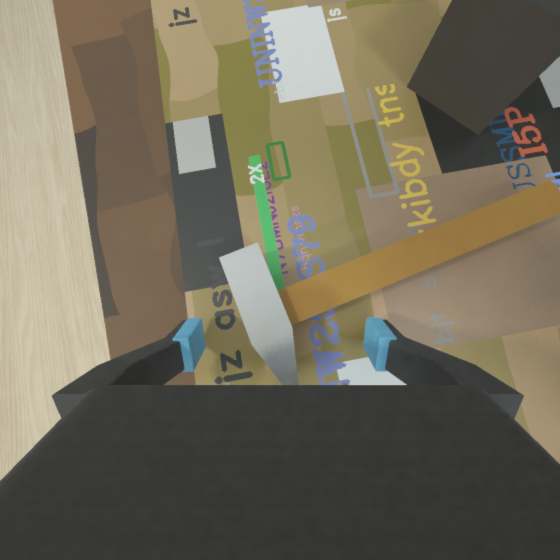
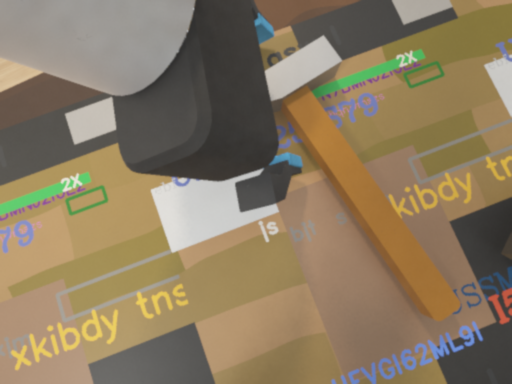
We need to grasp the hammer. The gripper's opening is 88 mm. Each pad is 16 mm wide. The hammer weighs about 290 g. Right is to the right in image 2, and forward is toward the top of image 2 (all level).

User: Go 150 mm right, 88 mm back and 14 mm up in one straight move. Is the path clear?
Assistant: No
